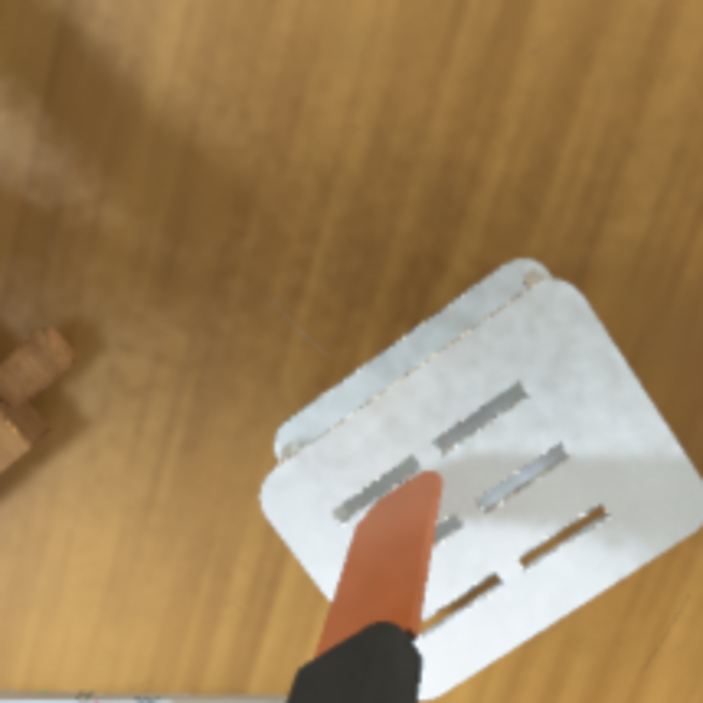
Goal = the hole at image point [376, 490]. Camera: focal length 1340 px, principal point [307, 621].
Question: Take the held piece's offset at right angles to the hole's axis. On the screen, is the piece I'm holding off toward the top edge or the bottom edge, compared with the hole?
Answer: top

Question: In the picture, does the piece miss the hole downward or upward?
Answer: It misses upward in the picture.
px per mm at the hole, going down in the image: 5.8
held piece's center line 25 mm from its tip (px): [390, 539]

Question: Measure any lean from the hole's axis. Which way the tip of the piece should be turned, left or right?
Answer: It should be turned to the left.

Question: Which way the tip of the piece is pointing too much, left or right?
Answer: It points too much to the right.
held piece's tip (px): [403, 486]
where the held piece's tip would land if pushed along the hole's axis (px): [402, 483]
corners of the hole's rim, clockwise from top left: [330, 512], [412, 455], [422, 469], [340, 525]
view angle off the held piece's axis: 19°
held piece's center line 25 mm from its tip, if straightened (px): [408, 527]

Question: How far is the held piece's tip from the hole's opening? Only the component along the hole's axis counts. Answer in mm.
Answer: Hard to tell from nearly end-on: about 0 to 5 mm. A side view would help.
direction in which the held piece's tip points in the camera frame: [0.14, -0.41, 0.90]

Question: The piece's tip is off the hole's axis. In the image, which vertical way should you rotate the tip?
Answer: Down

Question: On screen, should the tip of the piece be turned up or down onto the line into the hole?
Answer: down
